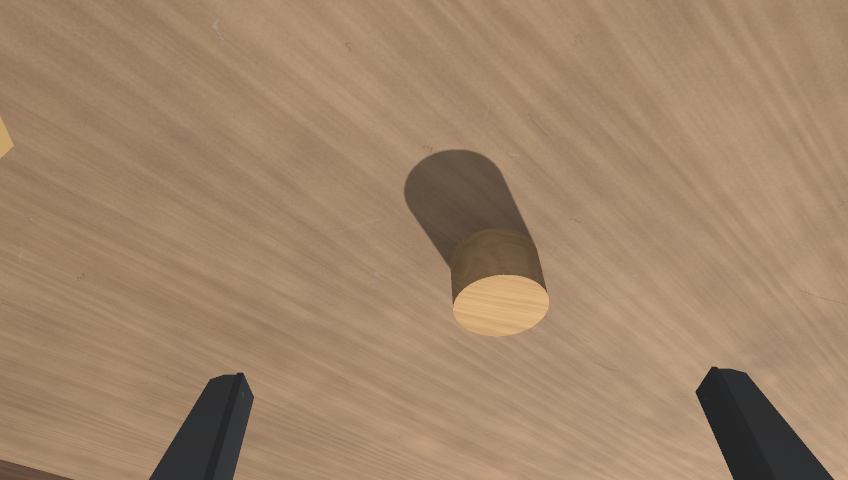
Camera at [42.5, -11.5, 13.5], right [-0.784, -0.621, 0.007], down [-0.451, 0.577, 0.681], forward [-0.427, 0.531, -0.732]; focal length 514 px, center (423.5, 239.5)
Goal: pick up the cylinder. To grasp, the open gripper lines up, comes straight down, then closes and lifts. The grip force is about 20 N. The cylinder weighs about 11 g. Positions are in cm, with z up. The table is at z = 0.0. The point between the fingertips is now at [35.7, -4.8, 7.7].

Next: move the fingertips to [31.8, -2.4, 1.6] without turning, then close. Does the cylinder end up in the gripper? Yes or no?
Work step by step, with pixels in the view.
Open fingertips: [364, 295] and [631, 291]
Their height above the table: 1.6 cm
Way in: clear.
The fingers overlap it by 0.7 cm from their tips.
Width at the pads: 3.2 cm
Once gripped, the pads press on it head-on.
Weight: about 11 g
Center of mass: [497, 283], 0.0 cm horizontally from the middle of where it's gripped
The pads can hold that.
Answer: Yes

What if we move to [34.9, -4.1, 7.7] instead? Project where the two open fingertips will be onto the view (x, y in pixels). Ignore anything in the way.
[273, 409] and [697, 404]

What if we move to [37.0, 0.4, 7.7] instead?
[111, 455] and [486, 451]
